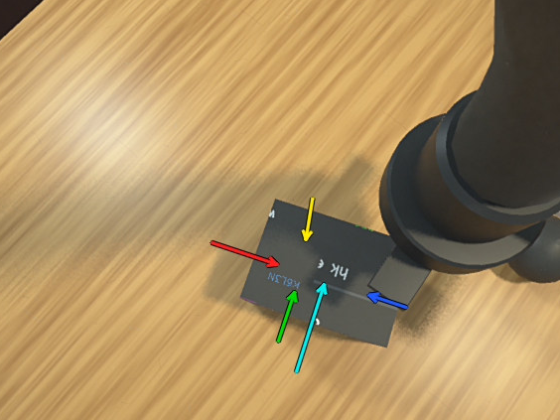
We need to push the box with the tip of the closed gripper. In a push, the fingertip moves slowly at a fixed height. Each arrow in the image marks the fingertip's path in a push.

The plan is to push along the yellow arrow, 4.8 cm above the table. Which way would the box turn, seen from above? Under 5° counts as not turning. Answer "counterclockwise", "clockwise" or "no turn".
counterclockwise
